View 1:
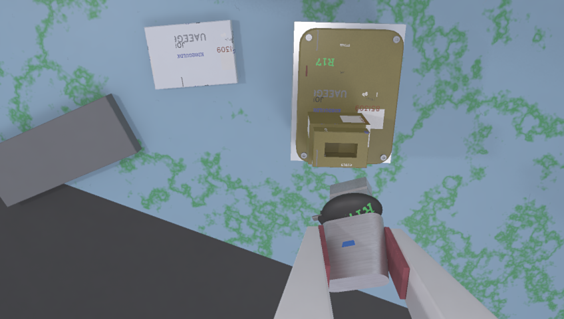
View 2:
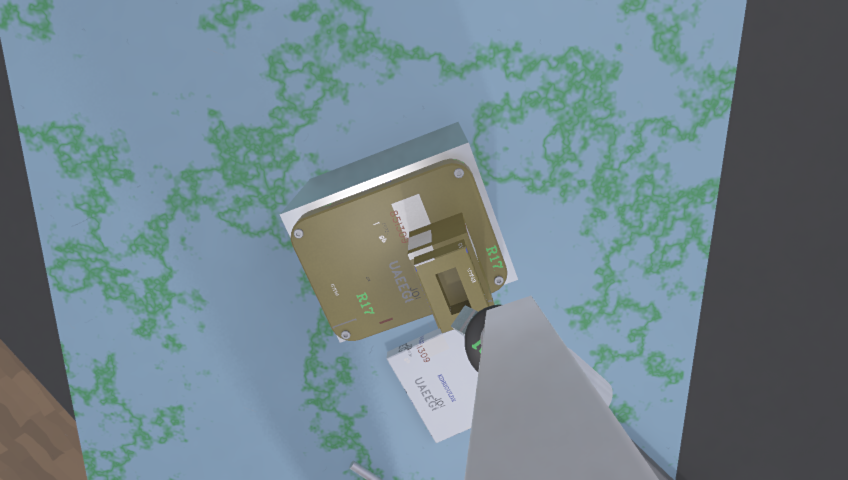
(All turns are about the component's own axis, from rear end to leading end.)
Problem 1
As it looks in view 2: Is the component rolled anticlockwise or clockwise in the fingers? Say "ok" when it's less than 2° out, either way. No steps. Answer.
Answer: Anticlockwise
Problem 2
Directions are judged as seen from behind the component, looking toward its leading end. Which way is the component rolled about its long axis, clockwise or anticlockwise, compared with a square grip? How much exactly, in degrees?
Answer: 28° anticlockwise
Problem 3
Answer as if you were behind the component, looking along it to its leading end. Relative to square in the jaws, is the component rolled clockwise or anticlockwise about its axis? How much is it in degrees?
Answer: 28° anticlockwise
